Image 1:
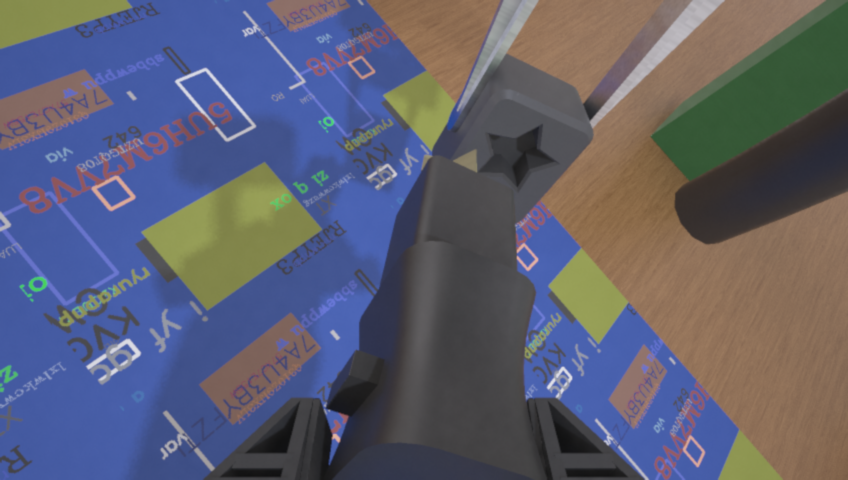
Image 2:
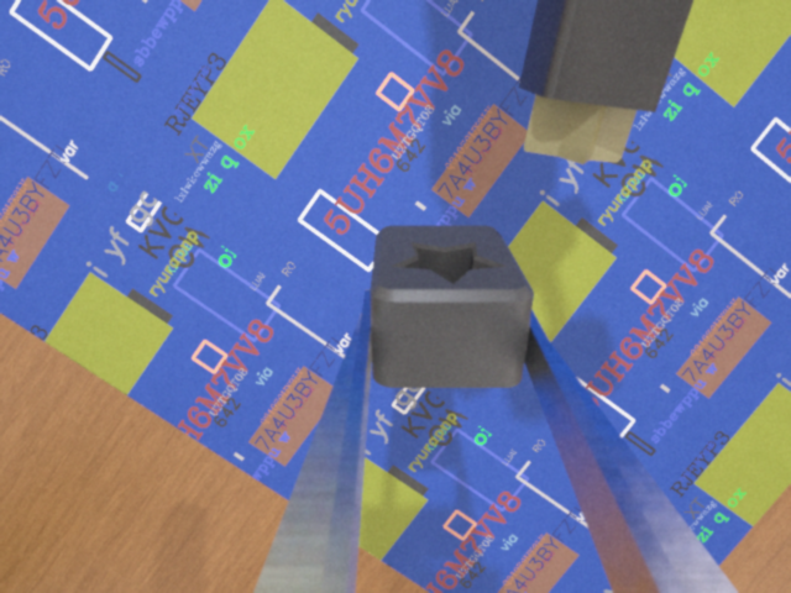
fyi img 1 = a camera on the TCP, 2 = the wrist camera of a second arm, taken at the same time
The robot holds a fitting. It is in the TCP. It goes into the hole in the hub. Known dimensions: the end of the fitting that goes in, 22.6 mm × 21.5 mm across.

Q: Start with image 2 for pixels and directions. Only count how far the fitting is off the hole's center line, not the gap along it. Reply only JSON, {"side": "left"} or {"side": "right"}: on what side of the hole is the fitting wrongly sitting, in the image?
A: {"side": "right"}
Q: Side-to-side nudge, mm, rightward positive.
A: -26.1 mm
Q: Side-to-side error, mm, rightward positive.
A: 26.1 mm
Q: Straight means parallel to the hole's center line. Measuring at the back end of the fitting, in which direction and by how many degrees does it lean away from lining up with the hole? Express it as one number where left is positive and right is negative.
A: -6.9°
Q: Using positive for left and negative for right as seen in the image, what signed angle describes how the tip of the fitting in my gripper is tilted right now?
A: 6.9°
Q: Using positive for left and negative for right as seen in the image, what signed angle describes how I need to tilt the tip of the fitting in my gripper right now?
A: -6.9°
